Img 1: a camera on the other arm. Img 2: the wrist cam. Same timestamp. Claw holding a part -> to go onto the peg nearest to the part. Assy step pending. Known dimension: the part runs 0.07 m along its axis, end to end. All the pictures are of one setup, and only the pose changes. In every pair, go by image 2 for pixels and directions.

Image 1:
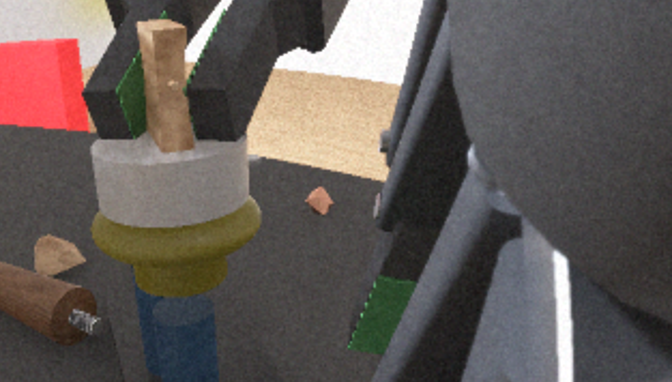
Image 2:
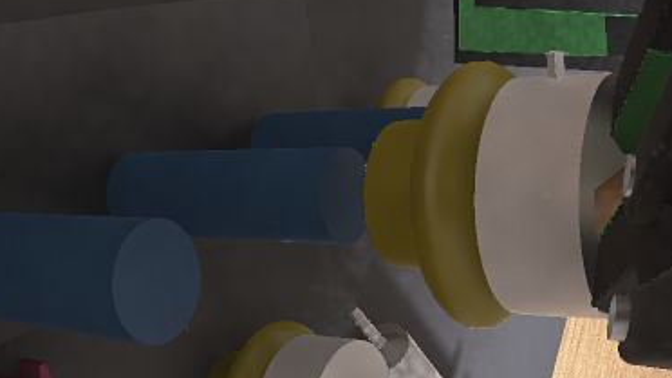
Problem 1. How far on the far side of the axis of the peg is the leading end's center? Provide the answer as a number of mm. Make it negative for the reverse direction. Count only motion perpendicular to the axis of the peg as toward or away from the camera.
0

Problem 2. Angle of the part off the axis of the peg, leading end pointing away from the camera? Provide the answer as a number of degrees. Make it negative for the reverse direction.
0
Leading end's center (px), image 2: (400, 194)
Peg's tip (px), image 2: (347, 195)
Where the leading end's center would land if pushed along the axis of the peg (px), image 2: (347, 193)

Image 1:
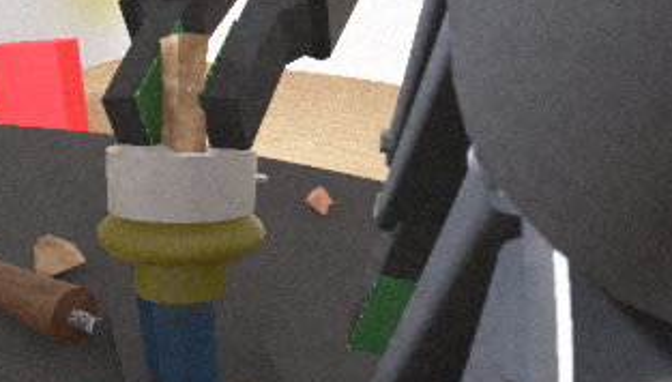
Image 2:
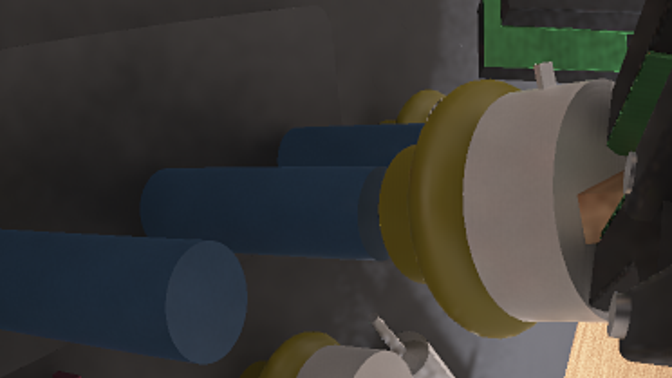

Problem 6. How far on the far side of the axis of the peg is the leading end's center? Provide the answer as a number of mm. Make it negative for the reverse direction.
2

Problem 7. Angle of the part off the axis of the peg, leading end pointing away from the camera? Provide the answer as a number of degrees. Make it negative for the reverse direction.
11
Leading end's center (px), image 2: (424, 213)
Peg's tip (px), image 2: (382, 213)
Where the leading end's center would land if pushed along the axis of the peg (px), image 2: (387, 213)

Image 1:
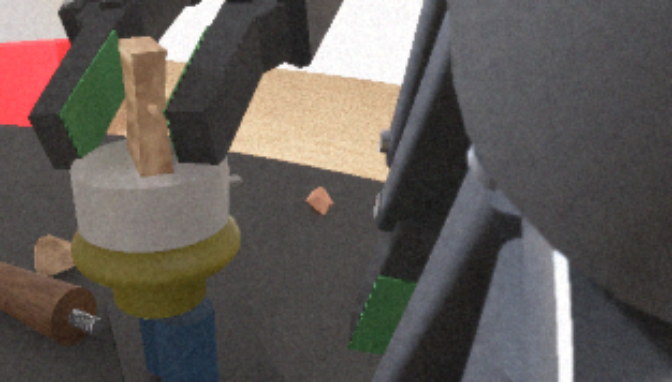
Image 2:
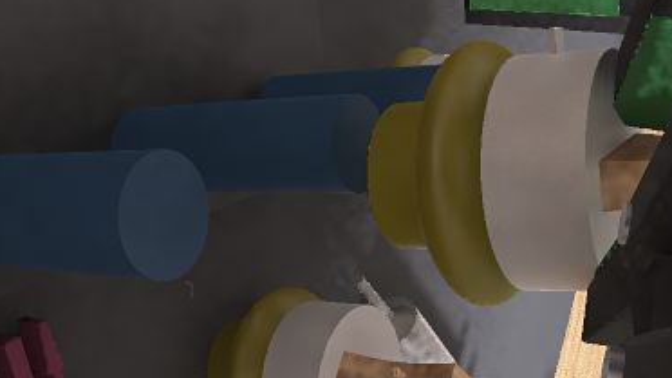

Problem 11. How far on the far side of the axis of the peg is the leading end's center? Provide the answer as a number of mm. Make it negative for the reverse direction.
3

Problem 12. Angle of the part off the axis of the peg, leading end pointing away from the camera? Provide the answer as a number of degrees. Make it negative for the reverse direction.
-1
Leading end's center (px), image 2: (402, 175)
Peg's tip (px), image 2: (359, 143)
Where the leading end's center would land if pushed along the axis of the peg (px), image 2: (367, 175)

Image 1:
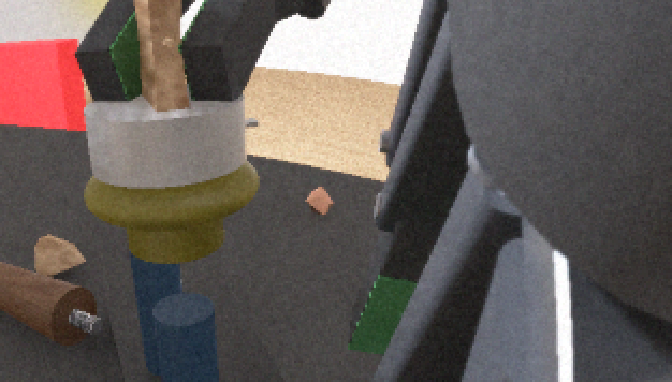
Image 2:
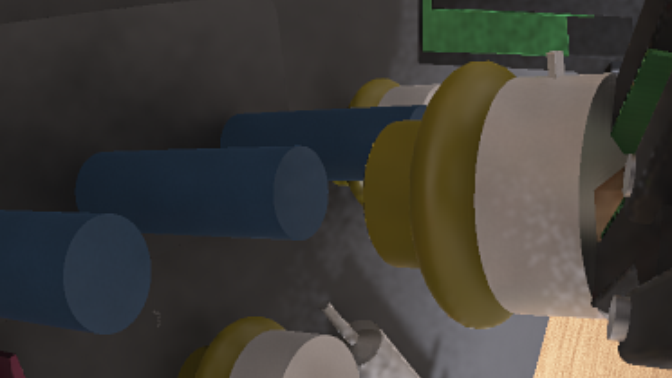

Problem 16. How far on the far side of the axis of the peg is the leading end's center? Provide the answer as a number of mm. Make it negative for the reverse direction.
0

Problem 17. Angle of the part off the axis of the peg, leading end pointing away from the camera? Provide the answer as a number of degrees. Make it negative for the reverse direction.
0
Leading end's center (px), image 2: (400, 194)
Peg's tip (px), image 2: (301, 193)
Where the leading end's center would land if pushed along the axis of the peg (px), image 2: (301, 193)
